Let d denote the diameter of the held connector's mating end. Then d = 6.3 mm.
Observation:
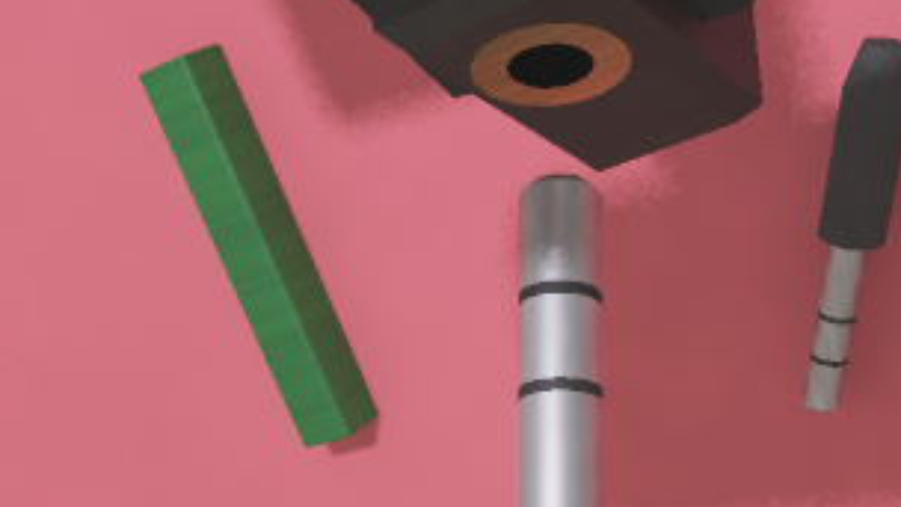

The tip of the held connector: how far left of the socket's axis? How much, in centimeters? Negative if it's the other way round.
0.00
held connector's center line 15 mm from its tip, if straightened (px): (574, 371)
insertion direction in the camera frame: [-0.07, -0.97, 0.22]
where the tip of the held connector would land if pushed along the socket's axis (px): (550, 66)
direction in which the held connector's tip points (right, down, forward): [0.00, -0.97, 0.22]
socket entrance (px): (550, 66)
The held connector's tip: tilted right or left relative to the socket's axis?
right
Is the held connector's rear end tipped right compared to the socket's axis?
no
